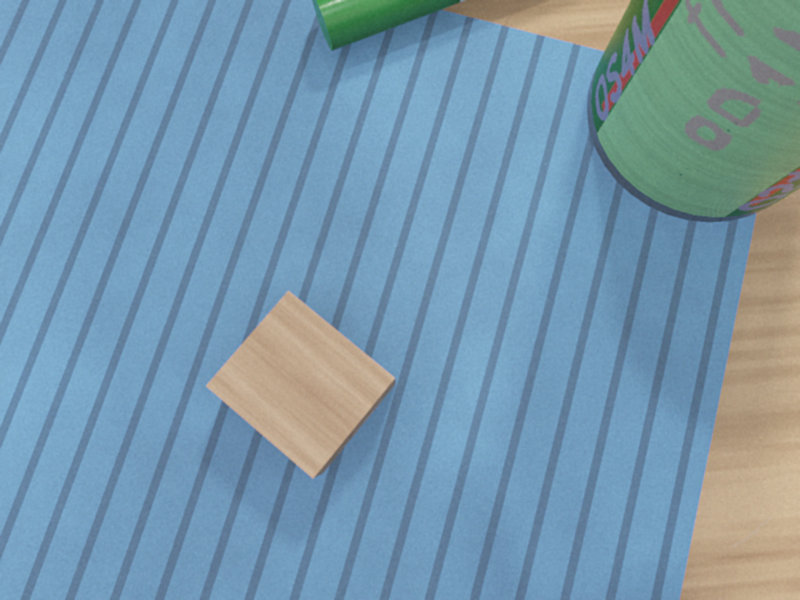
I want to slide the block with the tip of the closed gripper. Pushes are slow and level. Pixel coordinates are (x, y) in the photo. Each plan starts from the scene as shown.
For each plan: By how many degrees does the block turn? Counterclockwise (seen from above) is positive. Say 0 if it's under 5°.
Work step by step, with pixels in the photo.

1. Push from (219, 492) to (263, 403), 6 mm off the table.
Center of mass: (306, 384)
Looking along the push, its line passes 9 mm left of the center of mass.
Pushing on the left turns it clockwise.
Answer: -28

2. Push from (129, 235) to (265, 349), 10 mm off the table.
Center of mass: (306, 384)
The line of the push goes through the center of mass.
That leaves almost no lever to turn it.
Answer: 0

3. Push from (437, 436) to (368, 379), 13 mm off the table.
Center of mass: (306, 384)
Looking along the push, its line passes 11 mm right of the center of mass.
Pushing on the right turns it counterclockwise.
Answer: 29

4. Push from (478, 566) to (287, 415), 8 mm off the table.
Center of mass: (306, 384)
Looking along the push, its line passes 9 mm left of the center of mass.
Pushing on the left turns it clockwise.
Answer: -38

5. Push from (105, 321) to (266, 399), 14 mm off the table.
Center of mass: (306, 384)
Looking along the push, its line passes 7 mm right of the center of mass.
Pushing on the right turns it counterclockwise.
Answer: 41

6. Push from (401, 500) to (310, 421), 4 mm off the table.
Center of mass: (306, 384)
Looking along the push, its line passes 7 mm left of the center of mass.
Pushing on the left turns it clockwise.
Answer: -30

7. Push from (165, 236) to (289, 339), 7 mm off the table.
Center of mass: (306, 384)
Looking along the push, its line passes 6 mm left of the center of mass.
Pushing on the left turns it clockwise.
Answer: -26
